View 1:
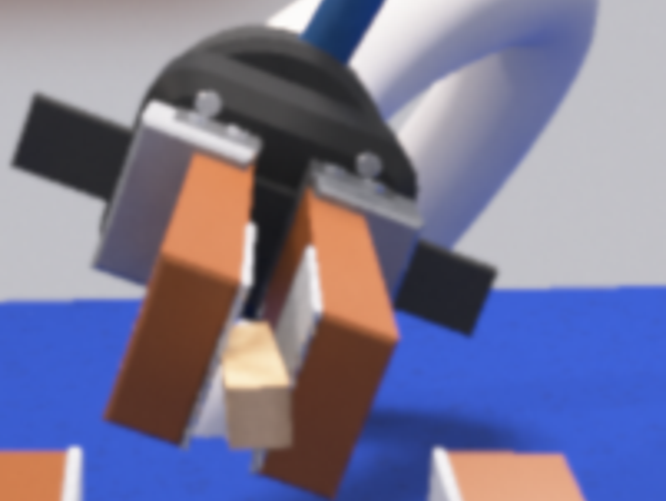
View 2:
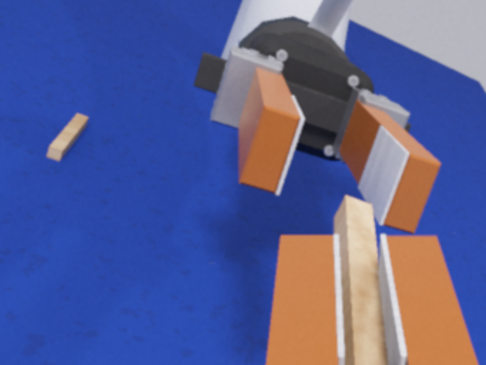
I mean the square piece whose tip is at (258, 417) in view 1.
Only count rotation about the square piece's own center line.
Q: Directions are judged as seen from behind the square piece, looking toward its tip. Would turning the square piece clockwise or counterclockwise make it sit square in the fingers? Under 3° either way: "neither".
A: counterclockwise
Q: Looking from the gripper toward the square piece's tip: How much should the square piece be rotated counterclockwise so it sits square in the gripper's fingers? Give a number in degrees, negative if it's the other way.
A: 22.6
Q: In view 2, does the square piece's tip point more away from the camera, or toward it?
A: away
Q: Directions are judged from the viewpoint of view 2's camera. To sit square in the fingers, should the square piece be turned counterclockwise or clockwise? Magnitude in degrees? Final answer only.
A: 22.6° counterclockwise
